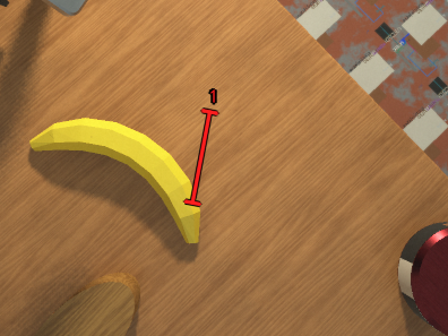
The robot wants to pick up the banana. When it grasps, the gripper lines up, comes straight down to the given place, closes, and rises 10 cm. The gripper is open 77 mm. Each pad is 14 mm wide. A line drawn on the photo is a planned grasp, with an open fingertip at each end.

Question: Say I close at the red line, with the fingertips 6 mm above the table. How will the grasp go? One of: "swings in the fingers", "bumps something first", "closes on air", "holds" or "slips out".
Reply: bumps something first
